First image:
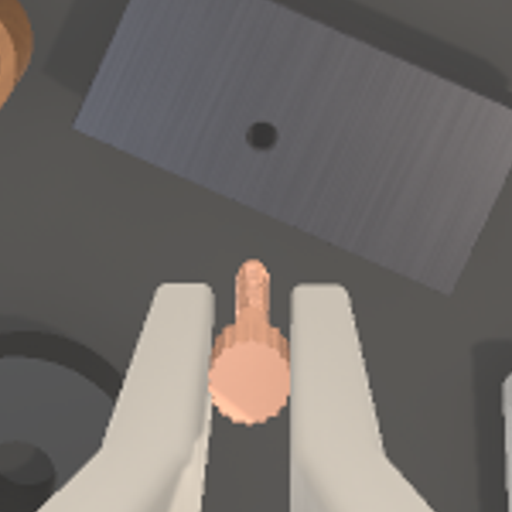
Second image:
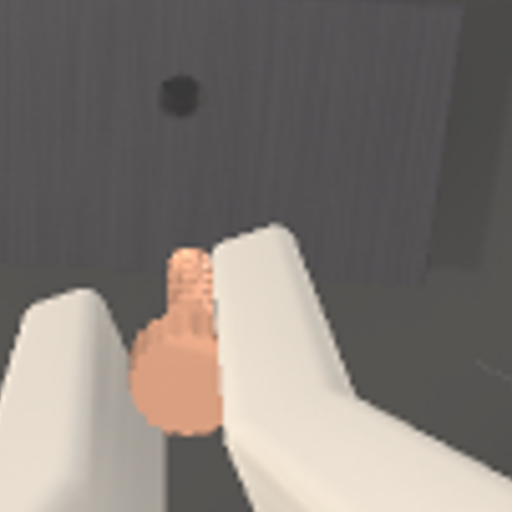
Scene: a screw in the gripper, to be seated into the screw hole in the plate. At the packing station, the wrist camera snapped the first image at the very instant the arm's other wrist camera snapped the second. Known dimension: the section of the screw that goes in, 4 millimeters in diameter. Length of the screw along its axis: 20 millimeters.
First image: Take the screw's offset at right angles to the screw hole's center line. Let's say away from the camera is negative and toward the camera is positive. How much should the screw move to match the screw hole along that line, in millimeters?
-2.0 mm
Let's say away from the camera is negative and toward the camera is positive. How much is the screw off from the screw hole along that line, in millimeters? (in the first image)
+2.0 mm
